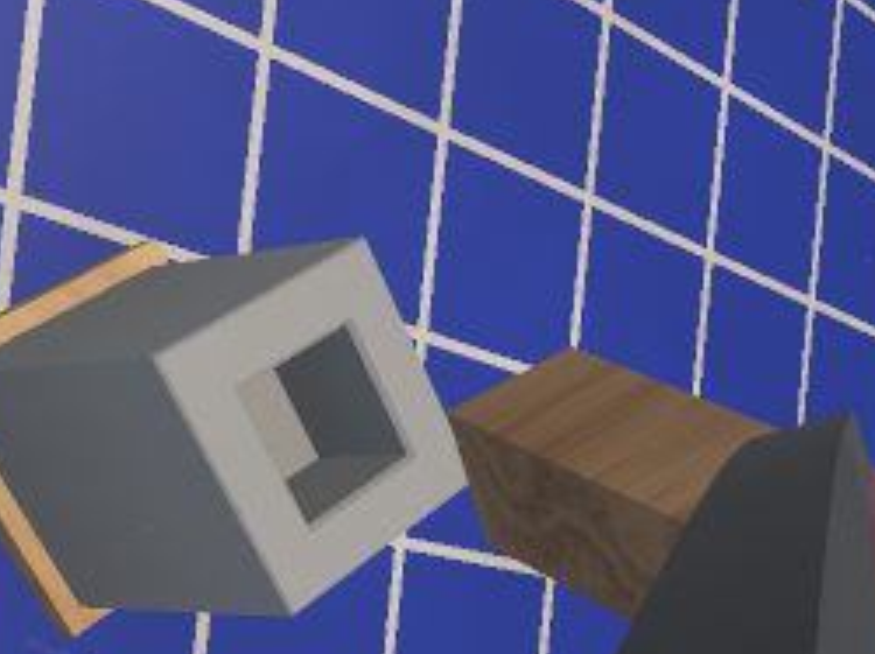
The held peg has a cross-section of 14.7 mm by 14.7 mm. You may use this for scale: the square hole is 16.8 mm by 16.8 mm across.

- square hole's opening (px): (330, 423)
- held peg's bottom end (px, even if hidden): (525, 444)
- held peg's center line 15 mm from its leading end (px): (624, 490)
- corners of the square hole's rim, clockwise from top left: (241, 389), (349, 323), (411, 454), (311, 525)
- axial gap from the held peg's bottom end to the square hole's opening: 40 mm
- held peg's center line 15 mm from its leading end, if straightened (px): (641, 439)
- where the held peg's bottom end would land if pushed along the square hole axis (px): (264, 454)
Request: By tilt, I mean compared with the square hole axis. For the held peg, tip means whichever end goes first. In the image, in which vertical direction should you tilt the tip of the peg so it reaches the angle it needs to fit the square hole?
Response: Down
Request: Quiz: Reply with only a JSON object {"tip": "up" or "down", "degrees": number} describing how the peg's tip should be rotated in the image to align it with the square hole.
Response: {"tip": "down", "degrees": 17}
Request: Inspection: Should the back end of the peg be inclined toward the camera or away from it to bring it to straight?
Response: The back end should be inclined 8° away from the camera.
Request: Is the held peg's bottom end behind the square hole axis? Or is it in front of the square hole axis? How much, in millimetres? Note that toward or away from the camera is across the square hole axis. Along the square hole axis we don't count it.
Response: 9 mm in front
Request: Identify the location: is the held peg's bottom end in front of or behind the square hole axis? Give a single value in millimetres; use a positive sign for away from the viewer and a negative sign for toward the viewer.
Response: -9
